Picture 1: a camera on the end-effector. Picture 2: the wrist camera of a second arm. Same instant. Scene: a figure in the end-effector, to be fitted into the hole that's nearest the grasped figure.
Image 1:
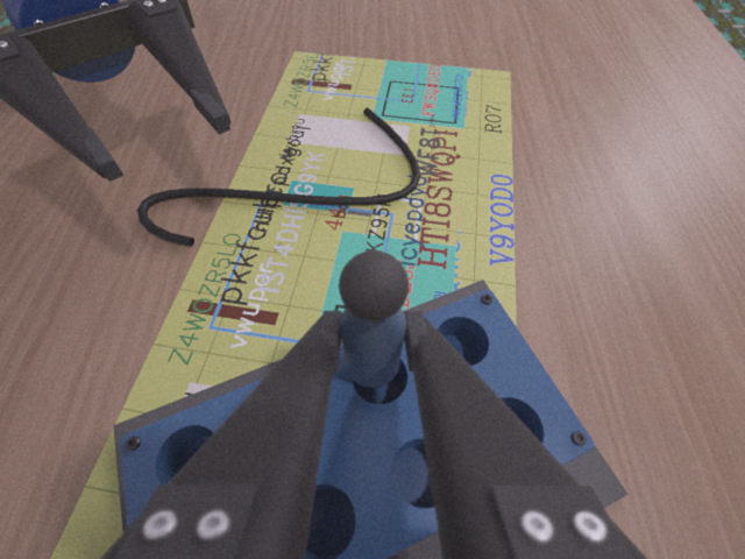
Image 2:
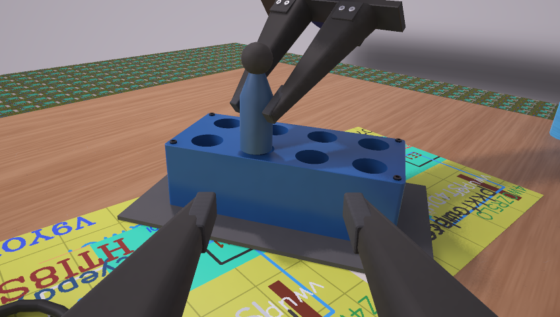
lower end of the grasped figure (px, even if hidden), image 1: (372, 361)
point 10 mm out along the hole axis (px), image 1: (380, 368)
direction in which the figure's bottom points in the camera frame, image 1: [-0.01, 0.52, 0.85]
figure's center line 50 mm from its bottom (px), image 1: (373, 308)

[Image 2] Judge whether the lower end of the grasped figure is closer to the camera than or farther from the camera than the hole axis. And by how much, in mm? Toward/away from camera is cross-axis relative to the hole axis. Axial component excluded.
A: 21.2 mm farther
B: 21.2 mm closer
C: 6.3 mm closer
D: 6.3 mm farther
C

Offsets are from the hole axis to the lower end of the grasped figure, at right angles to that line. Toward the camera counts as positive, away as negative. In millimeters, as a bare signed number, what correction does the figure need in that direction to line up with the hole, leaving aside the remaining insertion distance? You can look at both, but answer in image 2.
-6.3
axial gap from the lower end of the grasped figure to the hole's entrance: 2.6 mm
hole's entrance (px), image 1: (379, 375)
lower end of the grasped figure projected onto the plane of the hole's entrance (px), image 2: (256, 151)
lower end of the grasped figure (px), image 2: (256, 148)
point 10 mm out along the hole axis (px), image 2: (258, 135)
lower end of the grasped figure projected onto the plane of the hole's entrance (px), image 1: (372, 363)
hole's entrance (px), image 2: (258, 148)
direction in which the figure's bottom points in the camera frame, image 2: [-0.03, 0.90, 0.43]
